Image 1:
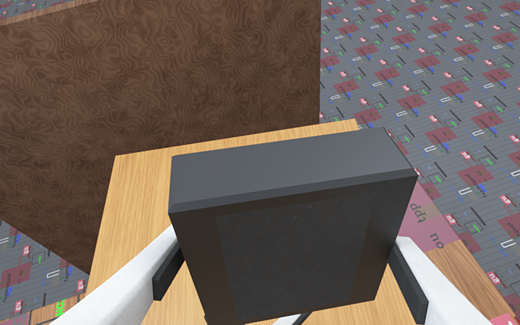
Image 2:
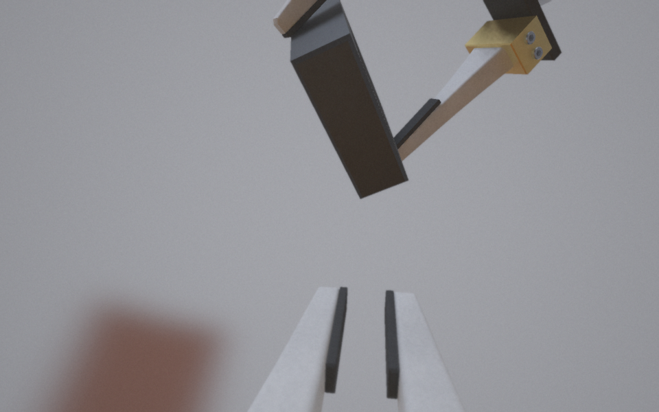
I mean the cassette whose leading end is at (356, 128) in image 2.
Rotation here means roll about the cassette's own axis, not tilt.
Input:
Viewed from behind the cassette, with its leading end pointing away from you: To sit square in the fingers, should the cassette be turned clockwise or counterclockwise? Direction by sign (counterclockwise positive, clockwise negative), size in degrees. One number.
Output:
-15
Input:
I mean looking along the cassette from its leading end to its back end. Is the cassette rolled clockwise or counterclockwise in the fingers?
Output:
Clockwise
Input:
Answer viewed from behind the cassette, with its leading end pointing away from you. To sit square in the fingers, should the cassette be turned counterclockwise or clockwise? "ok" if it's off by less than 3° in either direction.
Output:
Clockwise
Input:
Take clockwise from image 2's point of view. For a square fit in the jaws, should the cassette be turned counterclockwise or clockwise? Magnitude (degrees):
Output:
Counterclockwise, 15°
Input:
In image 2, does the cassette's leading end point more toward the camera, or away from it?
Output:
Toward
